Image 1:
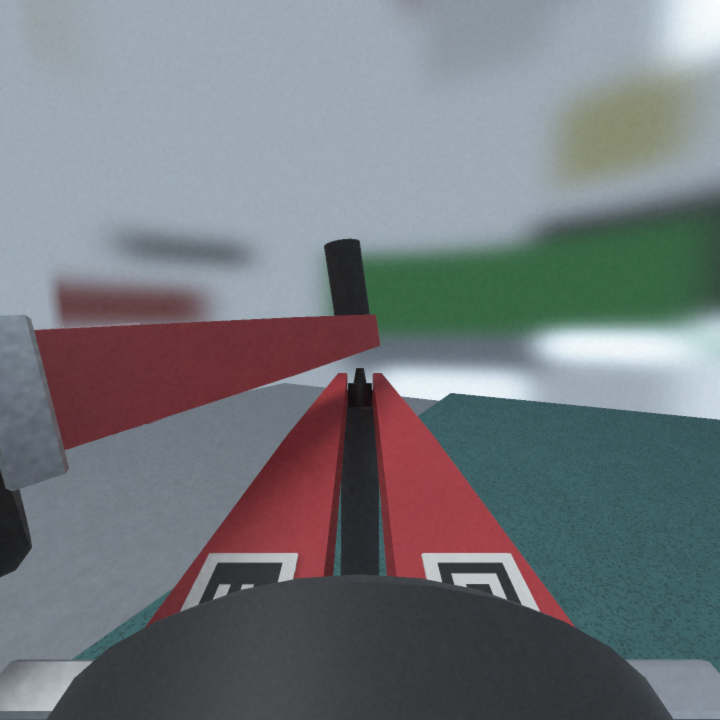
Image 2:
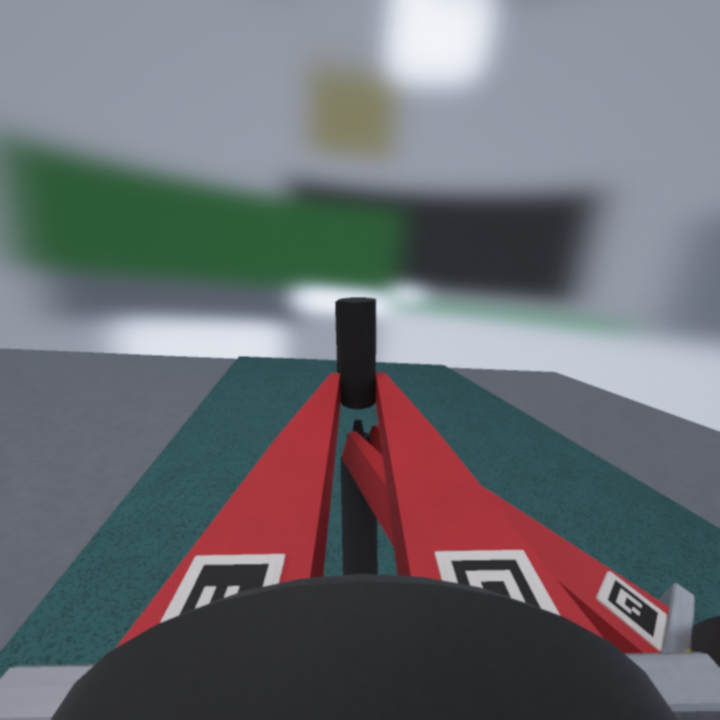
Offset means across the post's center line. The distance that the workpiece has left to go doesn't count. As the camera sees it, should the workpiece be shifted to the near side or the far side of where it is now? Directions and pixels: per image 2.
the far side
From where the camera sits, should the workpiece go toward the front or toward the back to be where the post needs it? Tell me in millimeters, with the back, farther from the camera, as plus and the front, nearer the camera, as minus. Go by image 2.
+2.9 mm
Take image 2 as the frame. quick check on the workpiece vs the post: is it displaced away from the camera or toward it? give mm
toward the camera, 2.9 mm
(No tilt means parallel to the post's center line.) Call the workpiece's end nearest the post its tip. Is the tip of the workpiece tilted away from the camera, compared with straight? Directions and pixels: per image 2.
Yes
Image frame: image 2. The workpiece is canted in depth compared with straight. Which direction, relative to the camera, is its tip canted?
Away from the camera
